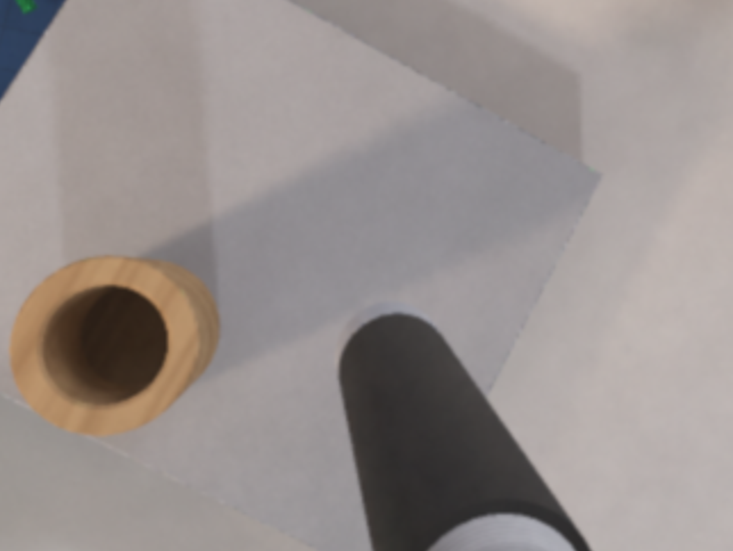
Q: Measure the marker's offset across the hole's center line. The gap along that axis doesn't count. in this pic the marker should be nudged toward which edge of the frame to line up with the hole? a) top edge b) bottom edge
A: a
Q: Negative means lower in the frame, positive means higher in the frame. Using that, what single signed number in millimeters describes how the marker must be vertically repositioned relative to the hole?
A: +1.7 mm
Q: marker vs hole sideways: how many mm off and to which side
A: 41.1 mm, right
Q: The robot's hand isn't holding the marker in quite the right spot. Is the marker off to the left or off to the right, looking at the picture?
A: It's off to the right.
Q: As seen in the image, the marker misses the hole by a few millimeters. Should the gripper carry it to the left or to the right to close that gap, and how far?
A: To the left, 41.1 mm
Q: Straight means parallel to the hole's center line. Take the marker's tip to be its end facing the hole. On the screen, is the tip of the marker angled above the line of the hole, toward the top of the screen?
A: Yes
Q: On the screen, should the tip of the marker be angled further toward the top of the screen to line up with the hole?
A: No
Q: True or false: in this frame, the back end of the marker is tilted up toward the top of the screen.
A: False
